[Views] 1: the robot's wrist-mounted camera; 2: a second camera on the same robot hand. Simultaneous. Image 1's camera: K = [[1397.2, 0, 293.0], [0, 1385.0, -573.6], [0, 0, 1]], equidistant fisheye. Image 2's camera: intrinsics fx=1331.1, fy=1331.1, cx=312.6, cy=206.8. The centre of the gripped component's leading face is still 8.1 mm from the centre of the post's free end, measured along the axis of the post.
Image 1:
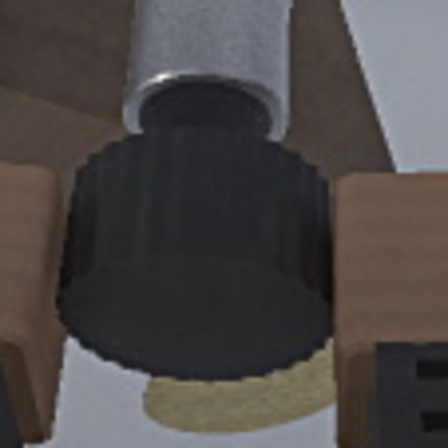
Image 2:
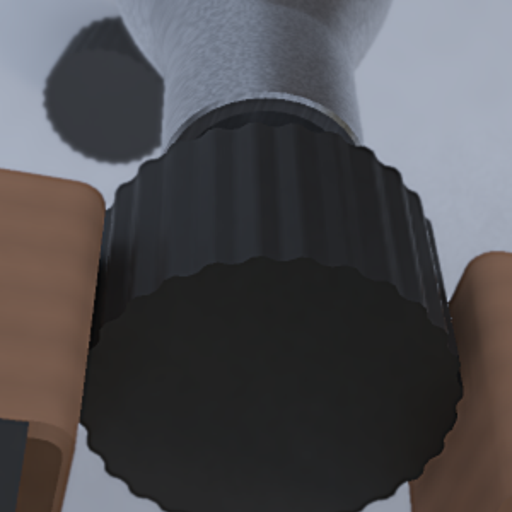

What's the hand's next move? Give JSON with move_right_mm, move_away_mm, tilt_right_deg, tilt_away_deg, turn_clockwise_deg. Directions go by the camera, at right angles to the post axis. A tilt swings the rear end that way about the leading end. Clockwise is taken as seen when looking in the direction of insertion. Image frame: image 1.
{"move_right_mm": -0.2, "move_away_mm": 0.0, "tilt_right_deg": 0, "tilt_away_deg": 0, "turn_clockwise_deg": 0}
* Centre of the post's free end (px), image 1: (205, 122)
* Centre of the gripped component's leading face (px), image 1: (202, 201)
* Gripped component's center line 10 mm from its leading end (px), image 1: (196, 308)
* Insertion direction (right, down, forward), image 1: [0.00, -0.40, 0.92]
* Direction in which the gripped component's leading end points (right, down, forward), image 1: [0.00, -0.40, 0.92]
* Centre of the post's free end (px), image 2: (264, 183)
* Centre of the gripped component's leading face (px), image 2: (264, 264)
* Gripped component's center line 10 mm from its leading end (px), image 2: (269, 387)
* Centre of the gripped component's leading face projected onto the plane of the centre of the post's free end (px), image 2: (261, 182)
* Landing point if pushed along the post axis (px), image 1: (206, 122)
